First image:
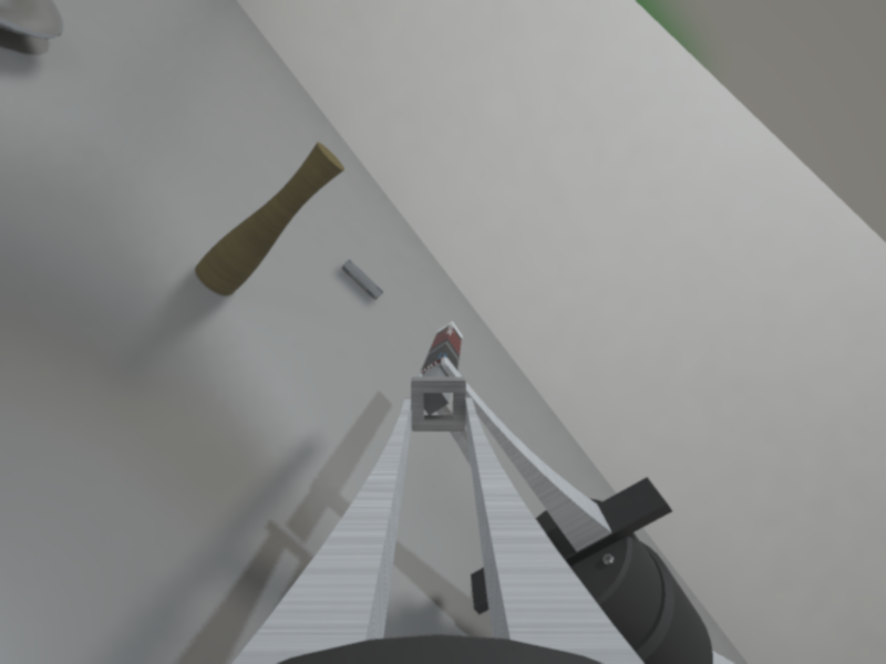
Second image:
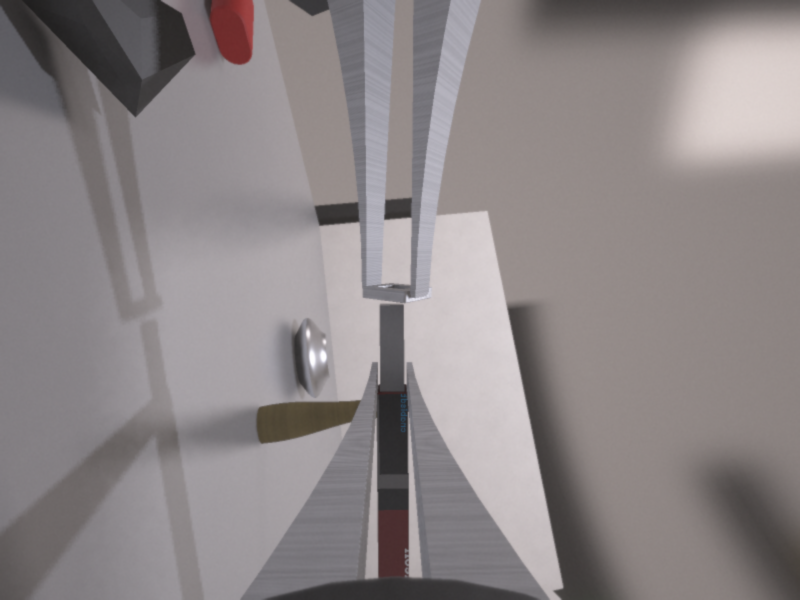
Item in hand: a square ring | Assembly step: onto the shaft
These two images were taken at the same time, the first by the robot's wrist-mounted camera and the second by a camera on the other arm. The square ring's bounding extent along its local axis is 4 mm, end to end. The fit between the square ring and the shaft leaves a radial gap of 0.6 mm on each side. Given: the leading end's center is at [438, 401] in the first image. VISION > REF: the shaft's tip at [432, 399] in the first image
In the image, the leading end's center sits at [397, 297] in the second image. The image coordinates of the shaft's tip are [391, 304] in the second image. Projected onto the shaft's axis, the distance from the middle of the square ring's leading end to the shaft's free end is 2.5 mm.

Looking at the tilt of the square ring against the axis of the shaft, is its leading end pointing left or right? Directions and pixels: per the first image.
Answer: Left
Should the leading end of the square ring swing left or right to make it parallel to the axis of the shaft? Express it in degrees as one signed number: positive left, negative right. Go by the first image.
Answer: -5
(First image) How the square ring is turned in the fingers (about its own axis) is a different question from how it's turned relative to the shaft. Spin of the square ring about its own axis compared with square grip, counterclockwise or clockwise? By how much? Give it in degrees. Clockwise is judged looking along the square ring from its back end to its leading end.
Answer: 0°
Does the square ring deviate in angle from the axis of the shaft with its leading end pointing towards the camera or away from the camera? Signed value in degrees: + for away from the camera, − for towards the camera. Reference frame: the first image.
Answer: -2
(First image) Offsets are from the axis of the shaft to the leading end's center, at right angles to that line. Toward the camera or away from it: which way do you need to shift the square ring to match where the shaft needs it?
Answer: Away
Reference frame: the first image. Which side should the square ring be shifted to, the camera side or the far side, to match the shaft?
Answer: The far side, 0.8 mm.
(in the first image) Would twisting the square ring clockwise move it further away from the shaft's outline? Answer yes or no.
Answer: Yes
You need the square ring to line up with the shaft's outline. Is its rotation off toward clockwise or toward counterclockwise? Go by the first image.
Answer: It's off toward clockwise.
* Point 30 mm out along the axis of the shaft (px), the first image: [423, 432]
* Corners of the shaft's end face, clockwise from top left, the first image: [415, 396], [435, 383], [449, 403], [428, 416]
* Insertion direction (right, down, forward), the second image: [0.01, 1.00, 0.07]
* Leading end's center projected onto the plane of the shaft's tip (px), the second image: [397, 304]
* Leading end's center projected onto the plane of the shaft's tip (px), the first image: [438, 399]
